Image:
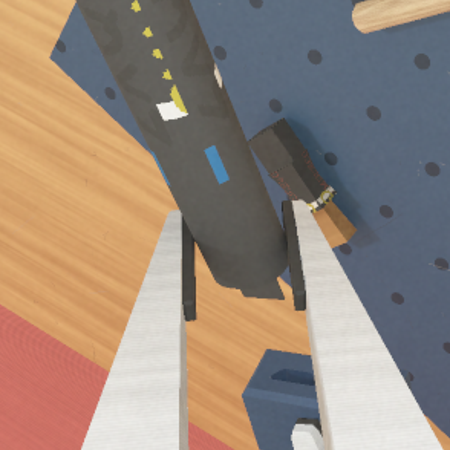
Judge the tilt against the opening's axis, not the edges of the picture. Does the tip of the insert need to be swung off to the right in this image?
No.
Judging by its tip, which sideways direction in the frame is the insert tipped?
Right
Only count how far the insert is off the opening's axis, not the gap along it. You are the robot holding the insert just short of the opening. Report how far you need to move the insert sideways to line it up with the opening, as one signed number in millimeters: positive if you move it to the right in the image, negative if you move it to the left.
+1.2 mm
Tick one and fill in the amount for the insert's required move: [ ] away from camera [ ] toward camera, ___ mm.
Toward camera, 0.9 mm
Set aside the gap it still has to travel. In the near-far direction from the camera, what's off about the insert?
It's too far from the camera.
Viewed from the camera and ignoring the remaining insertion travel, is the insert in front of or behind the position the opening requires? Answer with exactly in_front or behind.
behind
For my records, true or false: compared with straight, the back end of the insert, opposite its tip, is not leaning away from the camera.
True
